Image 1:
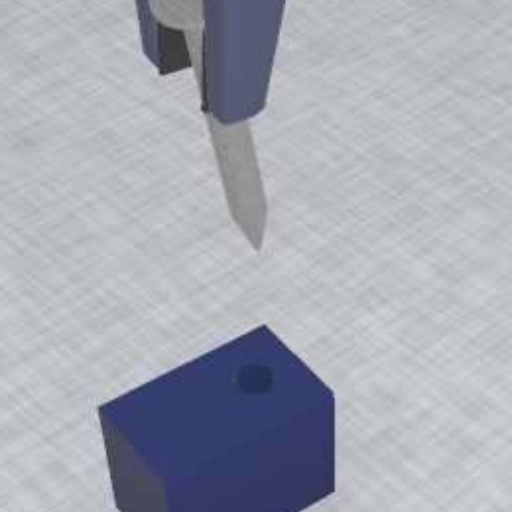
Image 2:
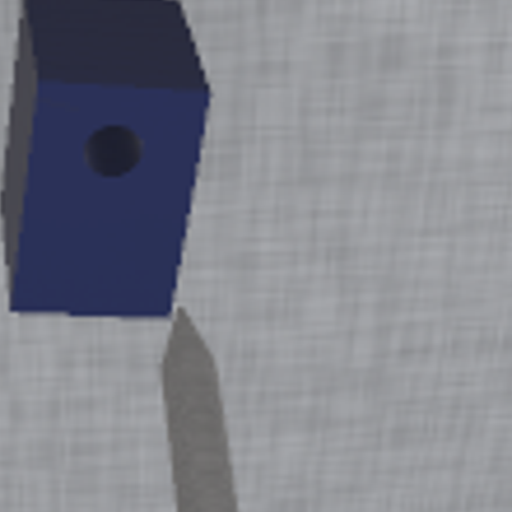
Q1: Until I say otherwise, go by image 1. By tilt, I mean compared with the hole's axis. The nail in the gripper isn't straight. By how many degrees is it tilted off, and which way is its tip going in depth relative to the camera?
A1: 3.1°, tip away from the camera

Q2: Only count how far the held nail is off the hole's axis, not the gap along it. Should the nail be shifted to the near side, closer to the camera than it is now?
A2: No

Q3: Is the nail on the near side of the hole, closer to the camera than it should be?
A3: Yes

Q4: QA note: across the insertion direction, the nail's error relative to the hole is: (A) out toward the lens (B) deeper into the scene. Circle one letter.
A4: A

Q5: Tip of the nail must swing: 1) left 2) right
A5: 1

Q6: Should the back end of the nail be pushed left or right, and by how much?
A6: Right, 7.1°

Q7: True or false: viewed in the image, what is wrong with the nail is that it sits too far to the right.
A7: True

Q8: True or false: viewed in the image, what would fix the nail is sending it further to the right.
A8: False

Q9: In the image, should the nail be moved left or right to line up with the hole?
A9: Left
